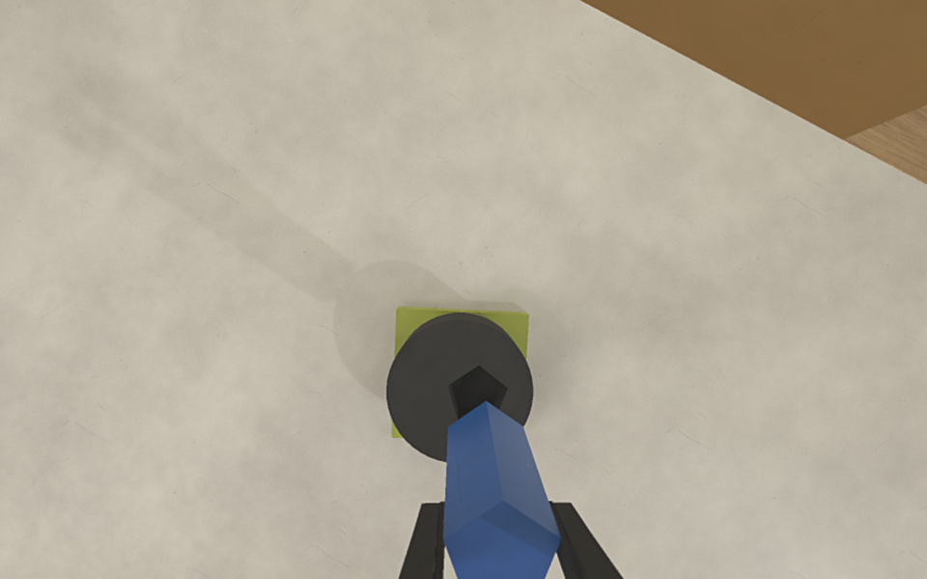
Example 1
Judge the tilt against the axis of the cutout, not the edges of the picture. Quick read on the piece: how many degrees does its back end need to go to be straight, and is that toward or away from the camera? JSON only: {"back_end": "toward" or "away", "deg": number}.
{"back_end": "toward", "deg": 4.4}

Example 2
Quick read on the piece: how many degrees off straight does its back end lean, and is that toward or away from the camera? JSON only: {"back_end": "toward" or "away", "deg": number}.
{"back_end": "away", "deg": 4.4}

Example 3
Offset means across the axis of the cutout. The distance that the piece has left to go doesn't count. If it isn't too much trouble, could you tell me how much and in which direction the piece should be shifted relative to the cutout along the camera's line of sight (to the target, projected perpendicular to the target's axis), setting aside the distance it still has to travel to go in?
2 mm toward the camera

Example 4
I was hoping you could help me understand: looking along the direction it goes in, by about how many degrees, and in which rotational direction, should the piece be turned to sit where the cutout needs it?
2.5° clockwise

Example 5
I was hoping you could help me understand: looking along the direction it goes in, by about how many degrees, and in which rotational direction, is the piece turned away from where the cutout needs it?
2.5° counterclockwise

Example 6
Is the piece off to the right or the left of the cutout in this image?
The right

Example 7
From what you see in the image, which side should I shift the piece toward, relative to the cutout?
The left

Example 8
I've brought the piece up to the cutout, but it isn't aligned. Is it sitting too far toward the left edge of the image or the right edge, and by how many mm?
The right edge, 1 mm
